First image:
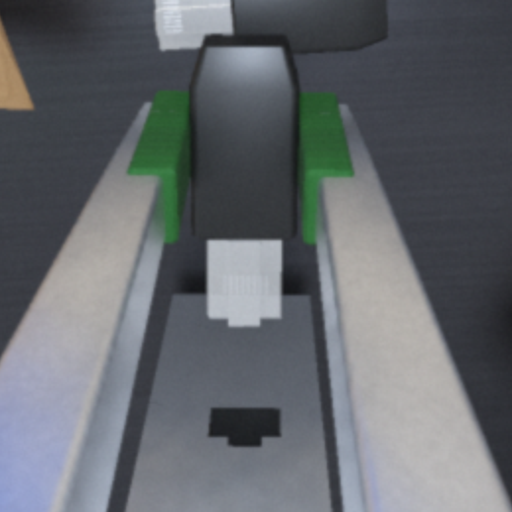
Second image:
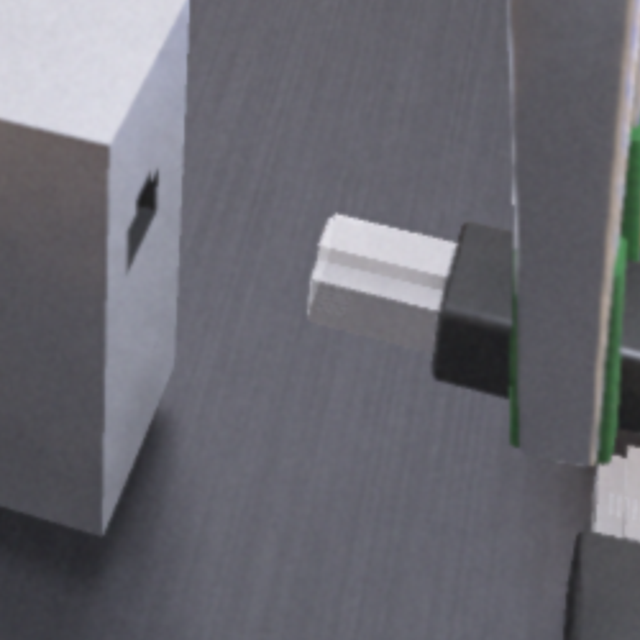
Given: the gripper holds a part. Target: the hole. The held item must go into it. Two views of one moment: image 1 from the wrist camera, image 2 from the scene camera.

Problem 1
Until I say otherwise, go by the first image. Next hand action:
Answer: It's lined up and straight, so push it straight in.
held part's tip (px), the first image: (244, 307)
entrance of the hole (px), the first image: (245, 422)
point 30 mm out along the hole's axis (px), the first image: (245, 264)
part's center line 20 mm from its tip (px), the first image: (245, 195)
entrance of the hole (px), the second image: (142, 220)
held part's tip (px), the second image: (320, 266)
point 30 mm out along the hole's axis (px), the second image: (386, 281)
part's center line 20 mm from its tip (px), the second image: (490, 309)
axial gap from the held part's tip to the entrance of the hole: 22 mm
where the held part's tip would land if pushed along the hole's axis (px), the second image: (142, 221)
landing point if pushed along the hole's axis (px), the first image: (244, 420)
